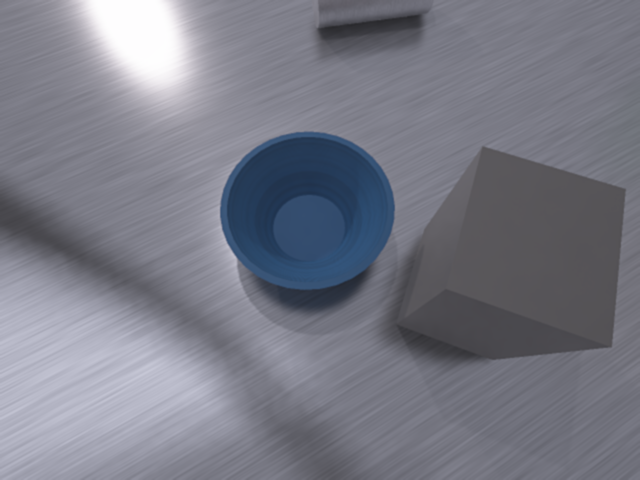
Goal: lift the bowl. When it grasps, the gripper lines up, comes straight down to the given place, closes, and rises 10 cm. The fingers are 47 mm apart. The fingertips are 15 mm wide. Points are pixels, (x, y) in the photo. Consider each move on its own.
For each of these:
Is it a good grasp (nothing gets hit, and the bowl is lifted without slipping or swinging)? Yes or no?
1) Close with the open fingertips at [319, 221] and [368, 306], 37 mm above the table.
No
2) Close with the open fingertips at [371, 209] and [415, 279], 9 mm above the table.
No
